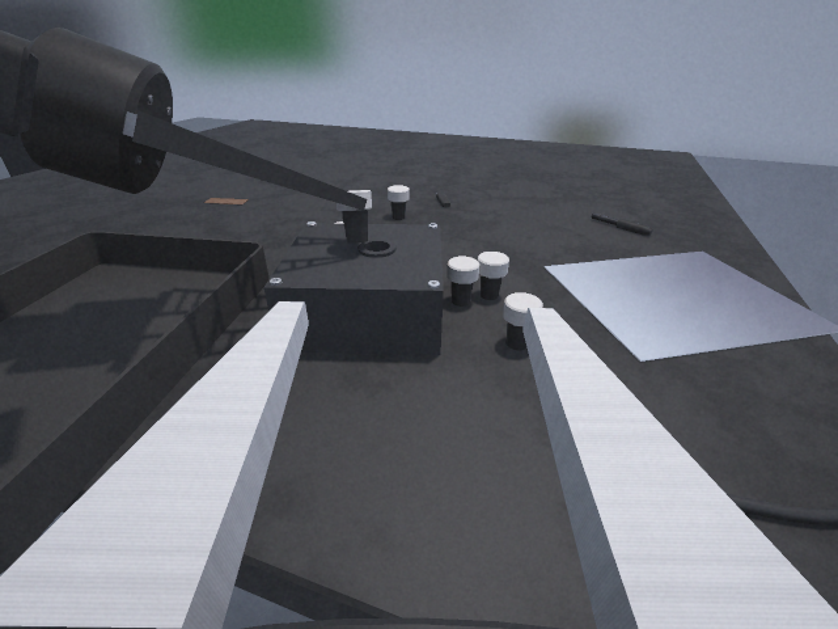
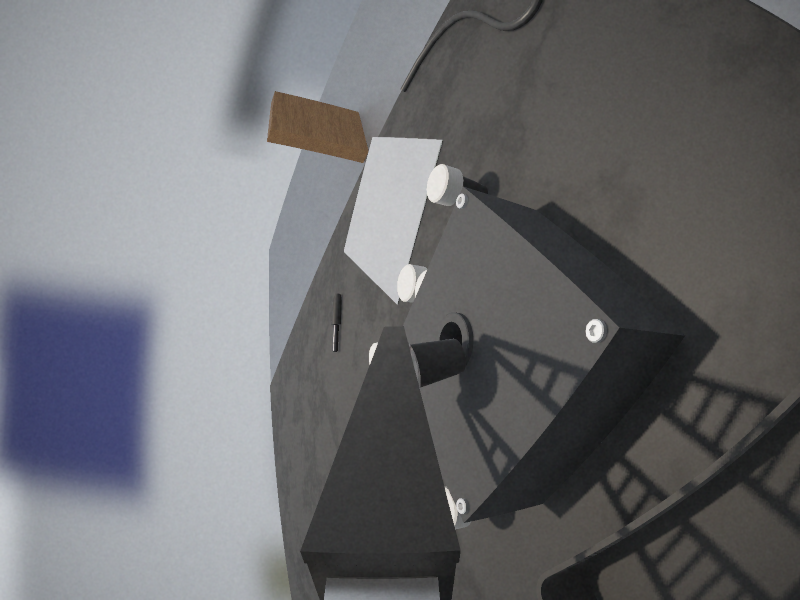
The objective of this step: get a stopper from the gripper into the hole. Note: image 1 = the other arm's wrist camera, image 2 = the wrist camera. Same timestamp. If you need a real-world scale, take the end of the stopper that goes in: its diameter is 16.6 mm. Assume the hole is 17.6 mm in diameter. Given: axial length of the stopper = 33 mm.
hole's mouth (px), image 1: (377,246)
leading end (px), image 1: (357,241)
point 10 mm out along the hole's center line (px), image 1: (376,232)
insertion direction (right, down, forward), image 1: [-0.01, 0.84, 0.54]
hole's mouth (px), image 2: (450,342)
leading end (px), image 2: (456,356)
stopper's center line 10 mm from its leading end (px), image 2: (434,361)
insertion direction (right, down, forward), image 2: [0.89, 0.11, 0.45]
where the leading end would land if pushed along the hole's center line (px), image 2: (465,356)
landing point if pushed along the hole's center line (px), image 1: (357,247)
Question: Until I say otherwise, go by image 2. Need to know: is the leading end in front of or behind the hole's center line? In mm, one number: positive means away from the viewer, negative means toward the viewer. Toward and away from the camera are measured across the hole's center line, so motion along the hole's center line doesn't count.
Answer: -11.9
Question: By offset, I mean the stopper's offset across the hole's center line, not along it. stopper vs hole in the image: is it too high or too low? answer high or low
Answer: low
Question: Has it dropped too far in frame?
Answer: Yes
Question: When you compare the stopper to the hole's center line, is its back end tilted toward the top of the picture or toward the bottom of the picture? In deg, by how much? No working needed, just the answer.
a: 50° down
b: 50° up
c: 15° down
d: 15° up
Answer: c
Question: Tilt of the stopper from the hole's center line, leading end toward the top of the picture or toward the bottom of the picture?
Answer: up
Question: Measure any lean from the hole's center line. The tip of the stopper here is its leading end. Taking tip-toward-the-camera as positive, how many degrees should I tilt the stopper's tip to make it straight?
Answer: -7 degrees
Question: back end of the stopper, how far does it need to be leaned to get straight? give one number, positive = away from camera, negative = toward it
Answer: -7°
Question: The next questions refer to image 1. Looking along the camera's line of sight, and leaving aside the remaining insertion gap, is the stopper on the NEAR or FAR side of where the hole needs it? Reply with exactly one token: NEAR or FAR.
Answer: NEAR
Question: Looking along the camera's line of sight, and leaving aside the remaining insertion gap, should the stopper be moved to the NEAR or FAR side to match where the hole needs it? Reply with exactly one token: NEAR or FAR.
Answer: FAR
